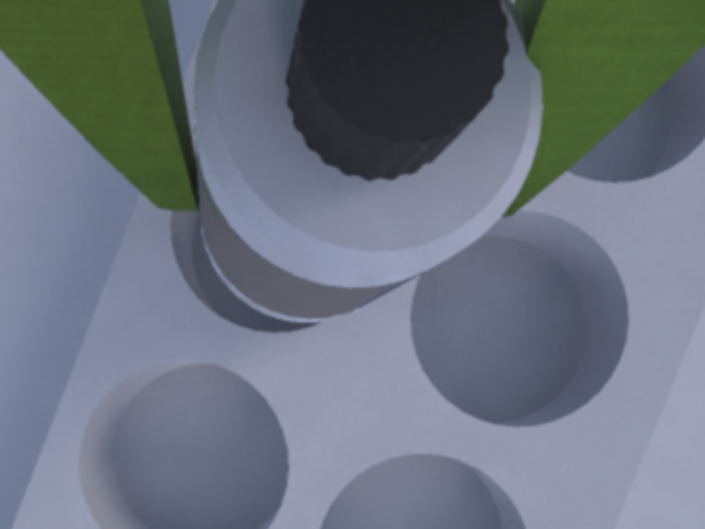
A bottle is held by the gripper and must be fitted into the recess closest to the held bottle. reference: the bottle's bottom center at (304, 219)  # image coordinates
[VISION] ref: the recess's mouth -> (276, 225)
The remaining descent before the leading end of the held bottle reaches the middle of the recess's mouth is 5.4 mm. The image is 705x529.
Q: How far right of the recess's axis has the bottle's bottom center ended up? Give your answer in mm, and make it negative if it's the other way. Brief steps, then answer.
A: Bottom at (304, 219), recess at (276, 225)
Gap along the axis ≈ 5.4 mm
Pushed straight in, it lands at (305, 226)
Its miss has a component of 29.0 px right
Scale that way ≈ 5.65 px/mm
Offset = 29.0 / 5.65 = 5.1 mm
=> +5.1
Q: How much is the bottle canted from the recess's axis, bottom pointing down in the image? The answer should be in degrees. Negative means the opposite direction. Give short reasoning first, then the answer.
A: Bottom at (304, 219)
50 mm back along its center line: (358, 122)
If it were straight, that would be at (291, 119)
The difference has a component of 2.4 px down in the image
At about 9.27 px/mm, that's 2.4 / 9.27 = 0.3 mm
Its back end leans asin(0.3 / 50) = 0° that way
=> 0
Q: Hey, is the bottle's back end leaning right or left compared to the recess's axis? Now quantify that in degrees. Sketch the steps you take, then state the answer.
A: Bottom at (304, 219)
50 mm back along its center line: (358, 122)
If it were straight, that would be at (291, 119)
The difference has a component of 66.3 px right
At about 9.24 px/mm, that's 66.3 / 9.24 = 7.2 mm
Its back end leans asin(7.2 / 50) = 8° that way, so its bottom points left
=> right, 8°
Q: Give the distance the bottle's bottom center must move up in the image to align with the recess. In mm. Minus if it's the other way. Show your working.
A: Bottom at (304, 219), recess at (276, 225)
Gap along the axis ≈ 5.4 mm
Pushed straight in, it lands at (305, 226)
Its miss has a component of 0.8 px down in the image
Scale that way ≈ 5.67 px/mm
Offset = 0.8 / 5.67 = 0.1 mm
=> +0.1
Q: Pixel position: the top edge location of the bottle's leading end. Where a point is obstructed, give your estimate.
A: (304, 127)
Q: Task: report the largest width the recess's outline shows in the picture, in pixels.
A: 214 px
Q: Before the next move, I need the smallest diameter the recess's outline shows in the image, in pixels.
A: 210 px
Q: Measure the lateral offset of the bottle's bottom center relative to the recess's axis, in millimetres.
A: 5.1 mm
